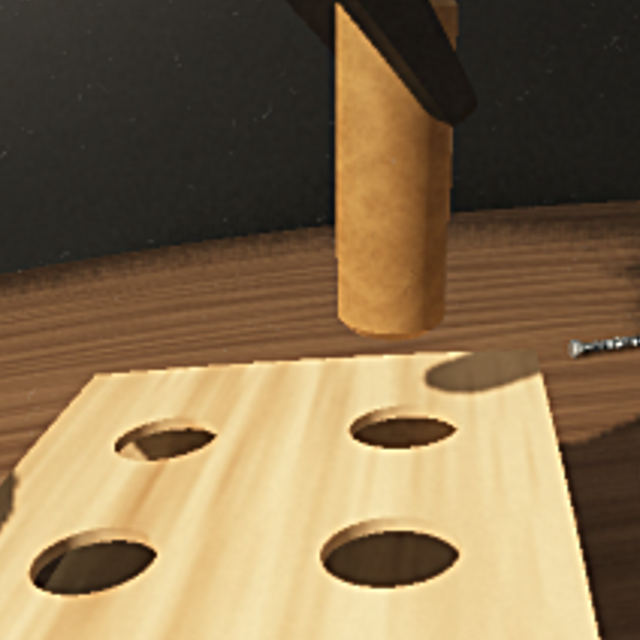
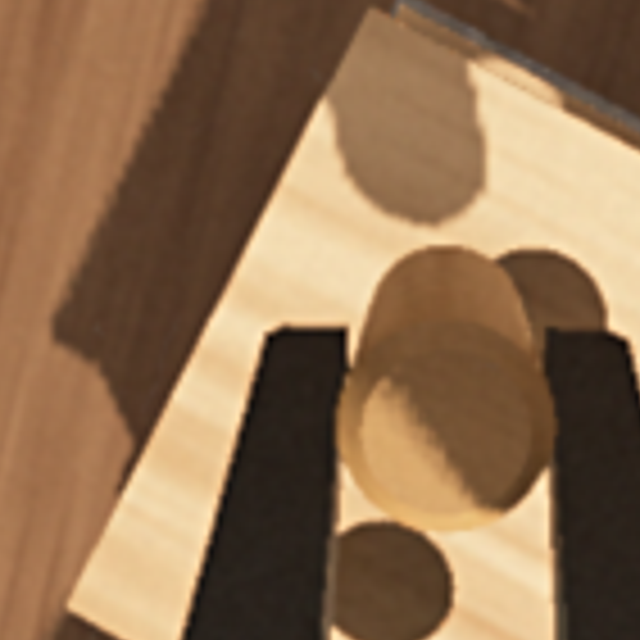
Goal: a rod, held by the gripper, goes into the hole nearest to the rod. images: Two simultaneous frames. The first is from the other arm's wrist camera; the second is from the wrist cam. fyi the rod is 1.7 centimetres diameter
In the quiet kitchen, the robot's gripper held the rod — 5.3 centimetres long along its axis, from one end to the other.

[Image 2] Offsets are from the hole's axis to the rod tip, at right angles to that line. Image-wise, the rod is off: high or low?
High
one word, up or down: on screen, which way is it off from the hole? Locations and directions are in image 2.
up
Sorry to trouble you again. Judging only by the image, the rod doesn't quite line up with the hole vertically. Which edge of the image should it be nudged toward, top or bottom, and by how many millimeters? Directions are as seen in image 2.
Bottom, 3 mm
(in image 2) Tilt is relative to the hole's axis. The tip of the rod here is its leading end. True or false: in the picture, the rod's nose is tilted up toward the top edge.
False
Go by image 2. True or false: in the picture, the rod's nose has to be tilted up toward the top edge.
True
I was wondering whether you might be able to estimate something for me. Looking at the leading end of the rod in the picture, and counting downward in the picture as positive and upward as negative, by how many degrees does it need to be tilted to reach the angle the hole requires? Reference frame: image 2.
-2°
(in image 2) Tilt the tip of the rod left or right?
Right
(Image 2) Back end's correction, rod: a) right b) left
b
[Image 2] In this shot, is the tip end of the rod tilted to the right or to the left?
It's tilted to the left.
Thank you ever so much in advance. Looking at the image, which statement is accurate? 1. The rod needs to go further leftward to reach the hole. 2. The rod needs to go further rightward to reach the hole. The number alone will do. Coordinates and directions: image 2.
2
